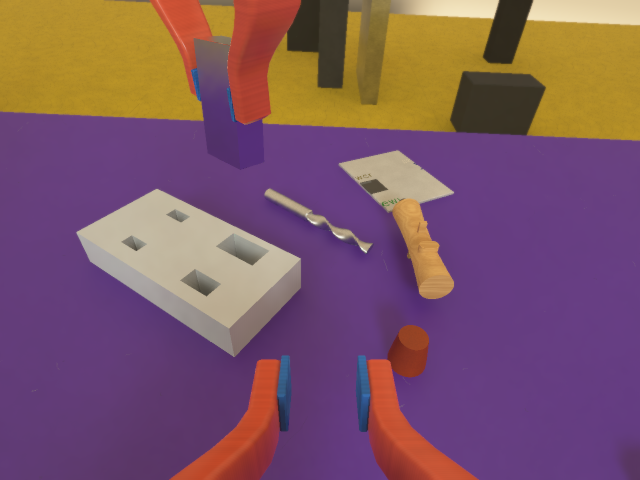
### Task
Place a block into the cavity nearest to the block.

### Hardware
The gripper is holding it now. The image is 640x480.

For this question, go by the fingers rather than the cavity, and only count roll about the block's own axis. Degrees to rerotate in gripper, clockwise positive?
+5°

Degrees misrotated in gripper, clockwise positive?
-5°

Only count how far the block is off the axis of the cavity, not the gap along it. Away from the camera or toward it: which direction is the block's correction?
Toward the camera.

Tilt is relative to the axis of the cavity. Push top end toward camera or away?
toward

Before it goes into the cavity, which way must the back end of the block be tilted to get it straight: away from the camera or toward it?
The back end must be tilted 6° toward the camera.

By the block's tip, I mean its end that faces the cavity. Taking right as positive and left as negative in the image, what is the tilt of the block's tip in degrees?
-2°

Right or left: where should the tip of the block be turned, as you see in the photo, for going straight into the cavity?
right

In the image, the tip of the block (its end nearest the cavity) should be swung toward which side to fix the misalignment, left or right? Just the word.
right

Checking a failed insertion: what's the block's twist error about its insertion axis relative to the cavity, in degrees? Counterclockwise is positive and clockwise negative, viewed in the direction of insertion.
-11°

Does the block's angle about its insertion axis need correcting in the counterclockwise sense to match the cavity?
Yes.

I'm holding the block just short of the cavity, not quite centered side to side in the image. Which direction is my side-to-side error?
Rightward.

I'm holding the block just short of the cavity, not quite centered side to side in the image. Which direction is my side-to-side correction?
Leftward.

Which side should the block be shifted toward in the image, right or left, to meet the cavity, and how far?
Left, 2.1 mm
